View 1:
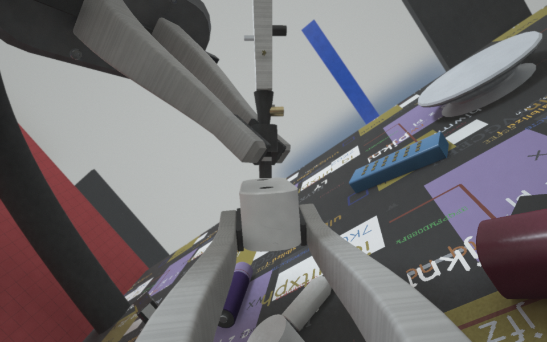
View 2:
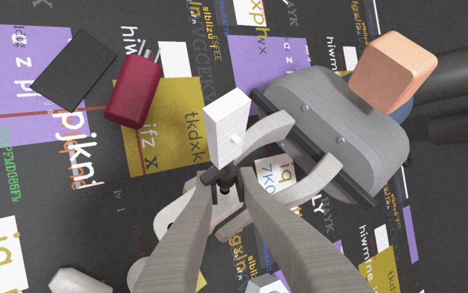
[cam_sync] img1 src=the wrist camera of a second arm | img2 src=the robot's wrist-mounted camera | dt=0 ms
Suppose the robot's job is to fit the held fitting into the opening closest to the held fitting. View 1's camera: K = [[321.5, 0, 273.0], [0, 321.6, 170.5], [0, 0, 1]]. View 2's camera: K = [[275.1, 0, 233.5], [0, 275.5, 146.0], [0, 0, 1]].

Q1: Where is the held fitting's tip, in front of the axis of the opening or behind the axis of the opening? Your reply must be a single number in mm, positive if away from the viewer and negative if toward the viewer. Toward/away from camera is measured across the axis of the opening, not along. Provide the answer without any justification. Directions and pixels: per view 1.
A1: 0
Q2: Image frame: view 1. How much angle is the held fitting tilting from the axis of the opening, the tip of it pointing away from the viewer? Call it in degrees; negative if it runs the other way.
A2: -3.6
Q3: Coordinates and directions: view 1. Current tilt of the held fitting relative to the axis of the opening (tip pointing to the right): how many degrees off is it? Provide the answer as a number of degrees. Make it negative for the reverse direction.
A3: -2.8
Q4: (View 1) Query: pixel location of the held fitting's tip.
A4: (265, 178)
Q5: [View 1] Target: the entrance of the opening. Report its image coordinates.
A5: (266, 187)
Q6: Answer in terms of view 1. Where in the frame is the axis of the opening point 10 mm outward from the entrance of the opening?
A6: (264, 160)
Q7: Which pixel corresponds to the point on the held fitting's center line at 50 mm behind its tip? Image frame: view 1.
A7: (262, 43)
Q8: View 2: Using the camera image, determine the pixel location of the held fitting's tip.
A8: (225, 187)
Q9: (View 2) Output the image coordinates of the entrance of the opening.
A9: (224, 189)
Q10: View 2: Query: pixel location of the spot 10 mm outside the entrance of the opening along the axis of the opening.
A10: (226, 182)
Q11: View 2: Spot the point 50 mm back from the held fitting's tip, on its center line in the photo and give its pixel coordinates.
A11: (226, 132)
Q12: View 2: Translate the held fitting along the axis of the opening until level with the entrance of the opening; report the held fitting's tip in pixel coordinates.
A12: (224, 190)
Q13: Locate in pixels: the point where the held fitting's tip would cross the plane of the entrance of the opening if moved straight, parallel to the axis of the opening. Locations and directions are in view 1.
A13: (266, 187)
